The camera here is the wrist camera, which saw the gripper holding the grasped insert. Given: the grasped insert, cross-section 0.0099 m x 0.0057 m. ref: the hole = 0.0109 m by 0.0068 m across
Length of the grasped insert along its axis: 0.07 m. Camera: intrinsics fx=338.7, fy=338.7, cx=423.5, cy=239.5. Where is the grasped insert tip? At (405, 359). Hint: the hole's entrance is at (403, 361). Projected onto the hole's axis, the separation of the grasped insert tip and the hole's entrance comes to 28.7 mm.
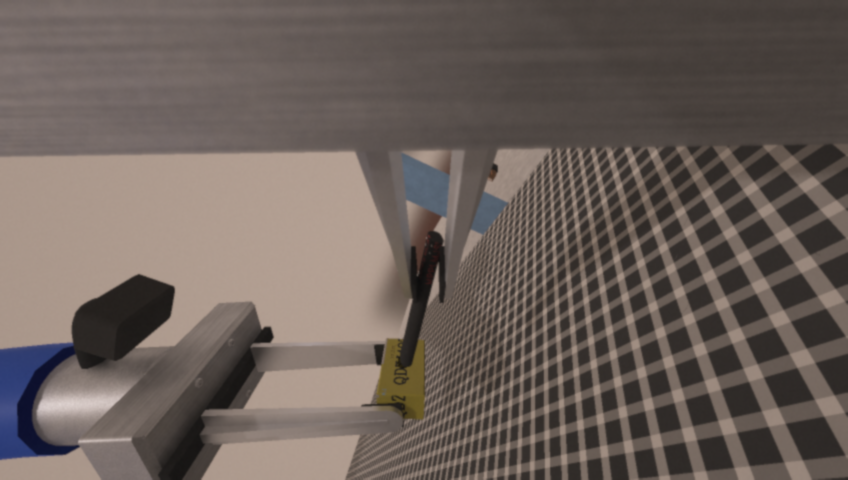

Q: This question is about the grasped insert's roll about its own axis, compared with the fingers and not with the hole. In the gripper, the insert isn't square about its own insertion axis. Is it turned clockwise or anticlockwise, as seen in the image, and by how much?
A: anticlockwise, 11°
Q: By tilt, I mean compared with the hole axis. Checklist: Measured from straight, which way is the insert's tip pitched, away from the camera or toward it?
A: The tip is pitched 5° away from the camera.
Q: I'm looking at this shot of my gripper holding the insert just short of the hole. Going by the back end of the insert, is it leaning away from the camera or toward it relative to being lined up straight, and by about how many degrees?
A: Toward the camera, 5°
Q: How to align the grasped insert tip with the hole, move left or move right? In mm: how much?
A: left, 1.4 mm
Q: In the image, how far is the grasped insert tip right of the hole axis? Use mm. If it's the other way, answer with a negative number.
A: 1.4
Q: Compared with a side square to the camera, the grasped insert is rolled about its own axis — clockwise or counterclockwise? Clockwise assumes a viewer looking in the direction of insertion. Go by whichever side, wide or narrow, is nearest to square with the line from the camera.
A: counterclockwise
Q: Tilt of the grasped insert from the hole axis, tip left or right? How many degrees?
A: left, 8°
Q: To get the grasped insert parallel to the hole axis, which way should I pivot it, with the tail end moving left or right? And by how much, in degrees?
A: left, 8°
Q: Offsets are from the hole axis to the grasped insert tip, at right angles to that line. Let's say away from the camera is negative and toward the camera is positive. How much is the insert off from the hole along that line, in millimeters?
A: +30.2 mm
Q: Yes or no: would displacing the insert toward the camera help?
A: No
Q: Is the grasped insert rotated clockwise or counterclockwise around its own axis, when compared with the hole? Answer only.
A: counterclockwise
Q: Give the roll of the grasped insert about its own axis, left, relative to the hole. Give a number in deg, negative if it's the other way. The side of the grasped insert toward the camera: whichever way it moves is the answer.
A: -12
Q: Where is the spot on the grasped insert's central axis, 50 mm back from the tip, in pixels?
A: (426, 276)
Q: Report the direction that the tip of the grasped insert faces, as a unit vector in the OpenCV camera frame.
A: [-0.20, 0.87, 0.45]
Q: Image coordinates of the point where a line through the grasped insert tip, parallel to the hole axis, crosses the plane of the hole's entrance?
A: (404, 402)
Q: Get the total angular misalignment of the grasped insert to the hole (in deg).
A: 10°
